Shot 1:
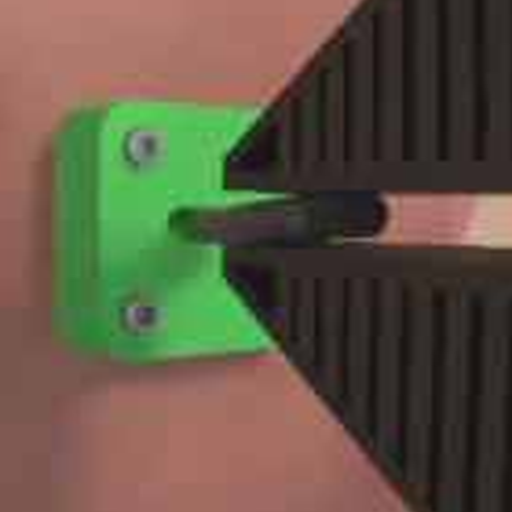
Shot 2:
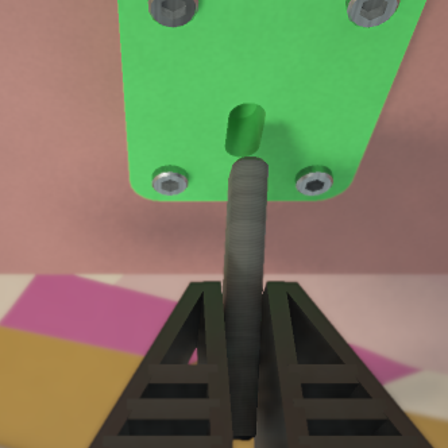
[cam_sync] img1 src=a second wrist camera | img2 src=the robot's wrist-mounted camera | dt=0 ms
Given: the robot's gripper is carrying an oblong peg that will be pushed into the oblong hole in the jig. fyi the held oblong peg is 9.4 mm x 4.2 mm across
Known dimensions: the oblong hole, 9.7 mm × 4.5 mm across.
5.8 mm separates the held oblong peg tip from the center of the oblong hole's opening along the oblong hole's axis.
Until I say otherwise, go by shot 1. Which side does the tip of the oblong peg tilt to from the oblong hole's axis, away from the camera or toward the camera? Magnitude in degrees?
Away, 21°
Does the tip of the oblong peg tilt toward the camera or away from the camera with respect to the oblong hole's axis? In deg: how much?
Away, 21°
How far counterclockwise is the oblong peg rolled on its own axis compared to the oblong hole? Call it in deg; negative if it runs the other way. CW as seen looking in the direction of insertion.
0
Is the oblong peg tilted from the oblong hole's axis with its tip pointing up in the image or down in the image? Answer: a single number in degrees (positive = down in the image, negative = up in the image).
+3
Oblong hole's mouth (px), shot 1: (198, 225)
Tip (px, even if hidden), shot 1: (229, 227)
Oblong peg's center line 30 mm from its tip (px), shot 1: (335, 215)
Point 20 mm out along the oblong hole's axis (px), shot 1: (313, 230)
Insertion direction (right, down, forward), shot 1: [-0.66, -0.02, 0.75]
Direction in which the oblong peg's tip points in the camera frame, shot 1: [-0.35, 0.04, 0.94]
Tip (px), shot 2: (248, 167)
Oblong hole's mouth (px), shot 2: (244, 131)
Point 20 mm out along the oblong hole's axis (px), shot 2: (254, 270)
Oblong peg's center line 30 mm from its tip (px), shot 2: (235, 420)
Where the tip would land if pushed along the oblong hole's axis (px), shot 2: (245, 131)
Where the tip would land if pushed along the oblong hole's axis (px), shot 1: (199, 226)
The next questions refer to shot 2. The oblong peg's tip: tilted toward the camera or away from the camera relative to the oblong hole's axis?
Toward
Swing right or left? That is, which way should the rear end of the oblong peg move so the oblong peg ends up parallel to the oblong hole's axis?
Right
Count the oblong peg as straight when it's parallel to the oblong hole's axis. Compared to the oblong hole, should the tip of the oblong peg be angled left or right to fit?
Left.
